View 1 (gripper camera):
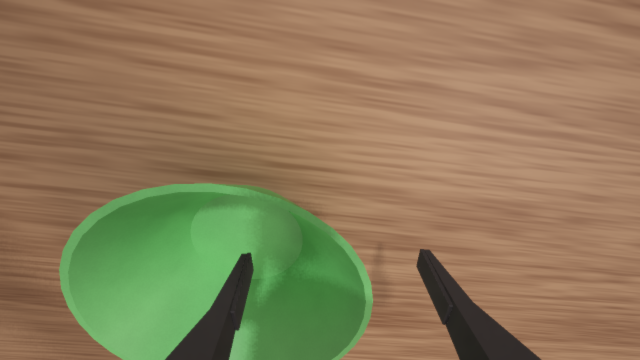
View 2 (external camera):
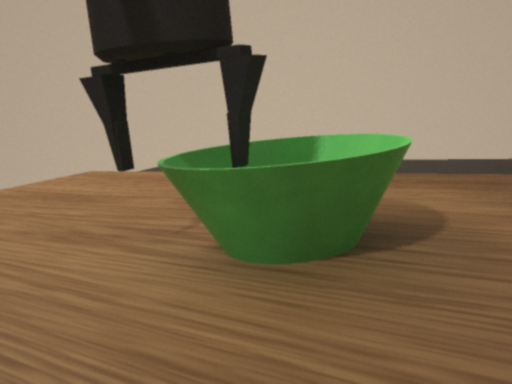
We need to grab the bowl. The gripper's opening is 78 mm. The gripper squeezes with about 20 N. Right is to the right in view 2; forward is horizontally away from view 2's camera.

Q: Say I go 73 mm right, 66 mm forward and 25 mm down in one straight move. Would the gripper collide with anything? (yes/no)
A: yes
